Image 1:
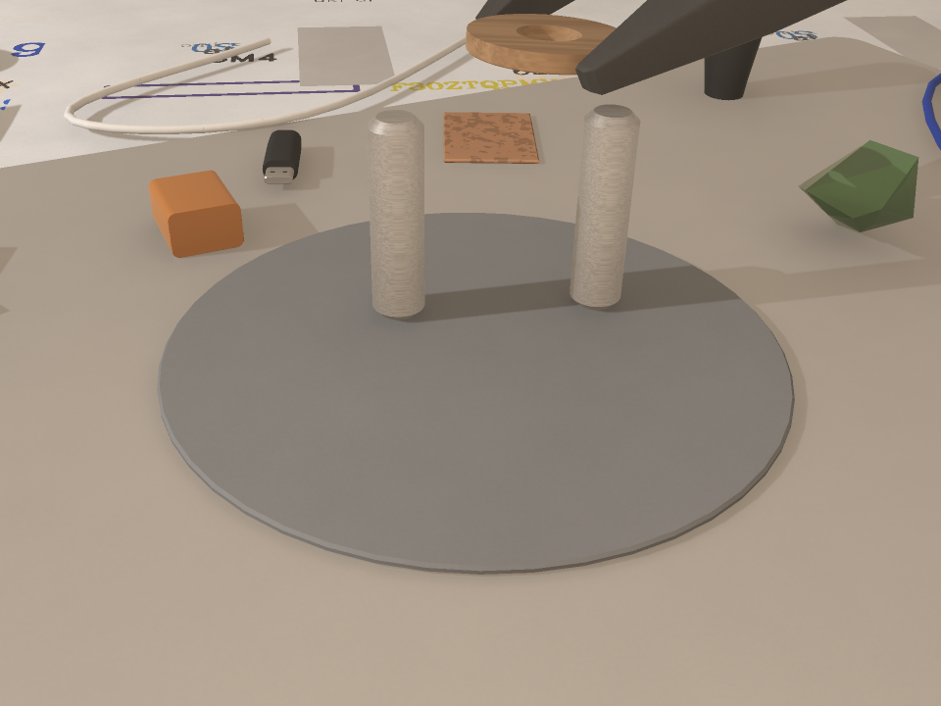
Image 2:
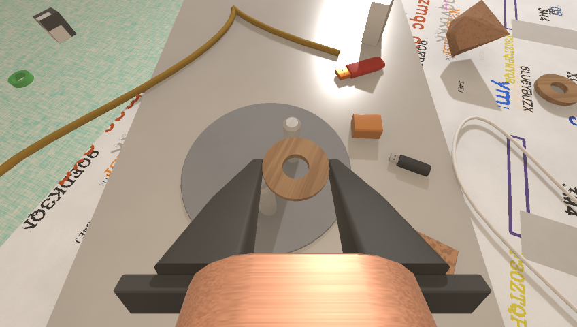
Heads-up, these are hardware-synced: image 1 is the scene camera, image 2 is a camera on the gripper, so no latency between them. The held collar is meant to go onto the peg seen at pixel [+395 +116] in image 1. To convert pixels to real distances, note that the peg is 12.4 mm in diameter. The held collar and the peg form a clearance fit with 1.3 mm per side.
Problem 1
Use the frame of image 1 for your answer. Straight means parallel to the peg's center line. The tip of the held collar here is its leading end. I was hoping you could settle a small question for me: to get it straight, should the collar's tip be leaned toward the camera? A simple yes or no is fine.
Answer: No
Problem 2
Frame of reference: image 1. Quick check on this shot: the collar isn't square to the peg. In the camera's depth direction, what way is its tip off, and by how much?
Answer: Toward the camera, 3.0°
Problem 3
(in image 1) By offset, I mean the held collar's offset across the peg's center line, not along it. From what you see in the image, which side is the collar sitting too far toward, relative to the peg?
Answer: The right
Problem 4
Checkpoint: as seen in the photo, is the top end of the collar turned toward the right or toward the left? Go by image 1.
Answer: right
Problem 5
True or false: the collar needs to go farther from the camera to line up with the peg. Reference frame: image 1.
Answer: False
